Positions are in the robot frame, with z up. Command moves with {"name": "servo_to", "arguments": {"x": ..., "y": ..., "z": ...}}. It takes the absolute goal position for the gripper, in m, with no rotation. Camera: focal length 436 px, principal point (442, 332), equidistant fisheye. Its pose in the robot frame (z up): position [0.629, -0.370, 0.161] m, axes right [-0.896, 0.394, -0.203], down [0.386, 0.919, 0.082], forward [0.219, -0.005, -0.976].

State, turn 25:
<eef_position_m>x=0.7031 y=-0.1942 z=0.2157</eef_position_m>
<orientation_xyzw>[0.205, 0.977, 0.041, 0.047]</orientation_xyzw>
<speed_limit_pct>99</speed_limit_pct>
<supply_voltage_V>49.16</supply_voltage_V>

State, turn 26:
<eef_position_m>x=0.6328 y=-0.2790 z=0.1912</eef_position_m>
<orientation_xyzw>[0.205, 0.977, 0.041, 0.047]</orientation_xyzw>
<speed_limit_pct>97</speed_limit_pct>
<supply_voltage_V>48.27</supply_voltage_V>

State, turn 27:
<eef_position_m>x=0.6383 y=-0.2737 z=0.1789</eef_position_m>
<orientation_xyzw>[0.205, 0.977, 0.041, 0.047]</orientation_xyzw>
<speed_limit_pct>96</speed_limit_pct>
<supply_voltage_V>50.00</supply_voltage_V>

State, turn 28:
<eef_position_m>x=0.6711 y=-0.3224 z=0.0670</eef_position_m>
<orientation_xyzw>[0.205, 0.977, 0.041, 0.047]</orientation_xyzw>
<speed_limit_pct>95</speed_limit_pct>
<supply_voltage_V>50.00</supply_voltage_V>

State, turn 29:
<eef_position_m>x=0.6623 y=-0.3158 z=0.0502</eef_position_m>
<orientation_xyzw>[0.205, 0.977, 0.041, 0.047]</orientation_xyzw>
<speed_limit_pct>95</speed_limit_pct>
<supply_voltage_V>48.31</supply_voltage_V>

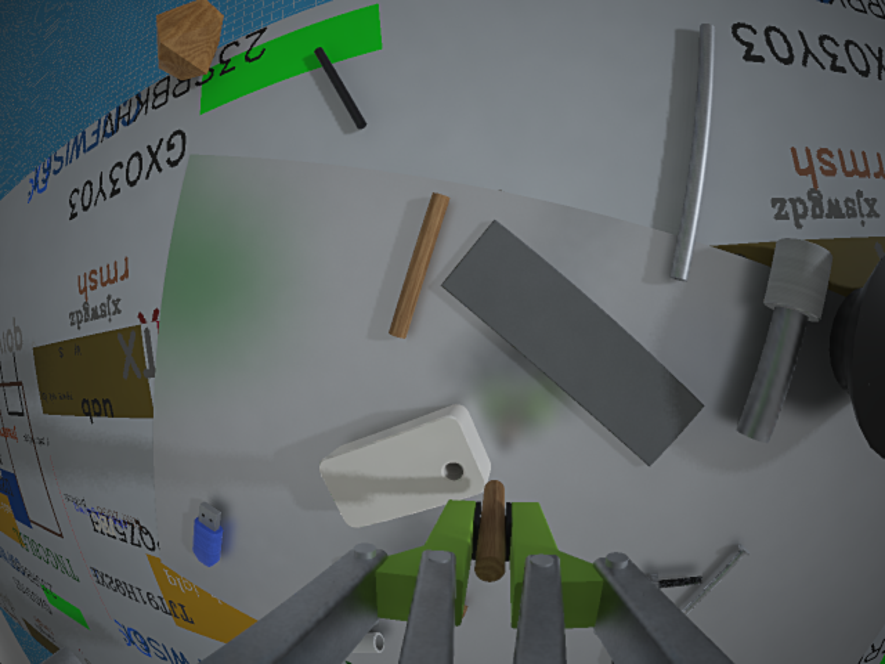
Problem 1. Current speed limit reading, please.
95%

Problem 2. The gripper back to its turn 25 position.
{"name": "servo_to", "arguments": {"x": 0.7031, "y": -0.1942, "z": 0.2157}}
